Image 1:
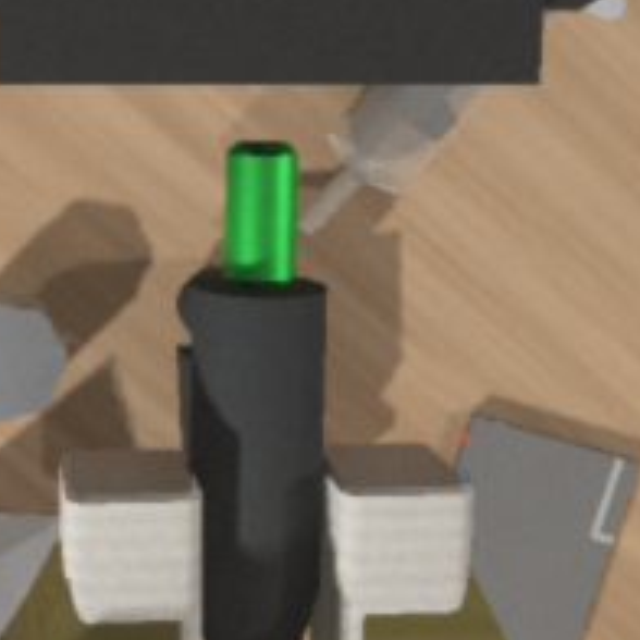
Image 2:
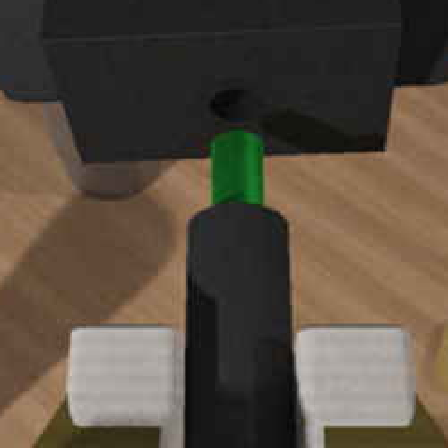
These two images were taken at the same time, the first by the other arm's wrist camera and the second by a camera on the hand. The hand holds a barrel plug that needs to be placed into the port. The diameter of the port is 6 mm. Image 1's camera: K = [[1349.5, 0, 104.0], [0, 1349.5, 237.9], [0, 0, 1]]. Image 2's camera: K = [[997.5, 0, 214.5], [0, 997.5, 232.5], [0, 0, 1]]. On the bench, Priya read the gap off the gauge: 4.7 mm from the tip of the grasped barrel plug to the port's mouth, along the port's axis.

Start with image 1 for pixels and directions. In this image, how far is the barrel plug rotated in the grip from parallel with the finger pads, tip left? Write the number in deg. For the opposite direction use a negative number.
0
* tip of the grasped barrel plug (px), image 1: (262, 142)
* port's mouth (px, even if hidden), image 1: (262, 79)
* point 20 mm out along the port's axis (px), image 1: (257, 340)
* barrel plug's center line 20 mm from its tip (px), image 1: (256, 399)
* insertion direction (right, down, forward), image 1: [0.00, -0.99, -0.15]
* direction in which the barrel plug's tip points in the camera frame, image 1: [0.00, -0.99, -0.15]
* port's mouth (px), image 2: (236, 105)
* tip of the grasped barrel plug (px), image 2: (237, 139)
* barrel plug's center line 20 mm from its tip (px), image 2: (238, 308)
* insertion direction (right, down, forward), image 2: [0.00, -0.87, 0.49]
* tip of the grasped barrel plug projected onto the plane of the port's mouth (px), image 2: (236, 103)
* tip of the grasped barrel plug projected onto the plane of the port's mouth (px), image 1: (263, 79)
